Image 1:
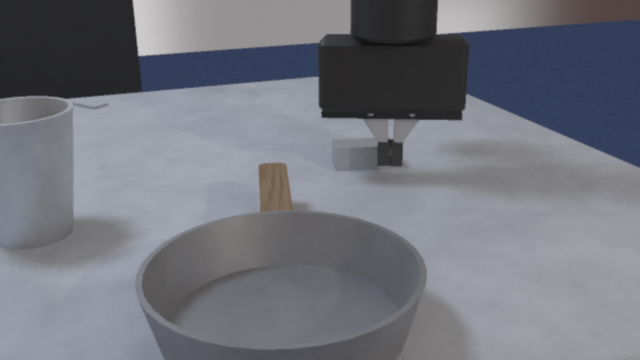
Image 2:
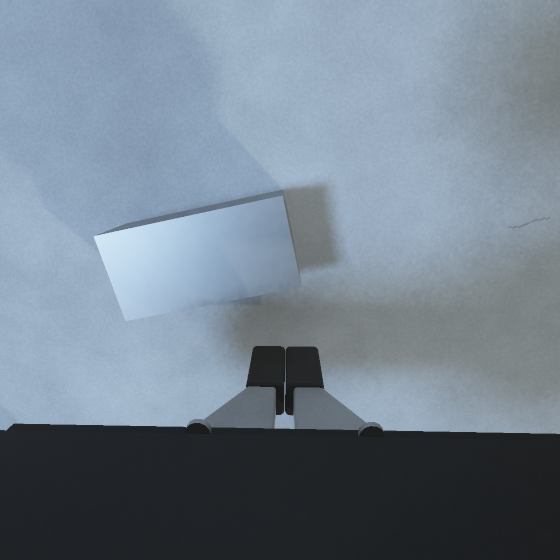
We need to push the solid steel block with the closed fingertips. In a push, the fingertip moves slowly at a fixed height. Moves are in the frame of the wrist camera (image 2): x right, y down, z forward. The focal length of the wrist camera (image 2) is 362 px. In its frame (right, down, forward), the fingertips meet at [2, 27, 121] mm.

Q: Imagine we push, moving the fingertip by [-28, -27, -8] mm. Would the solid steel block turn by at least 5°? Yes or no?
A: Yes

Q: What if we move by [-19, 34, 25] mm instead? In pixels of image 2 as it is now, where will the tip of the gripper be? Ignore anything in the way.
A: [238, 430]

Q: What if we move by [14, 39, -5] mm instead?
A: [328, 483]
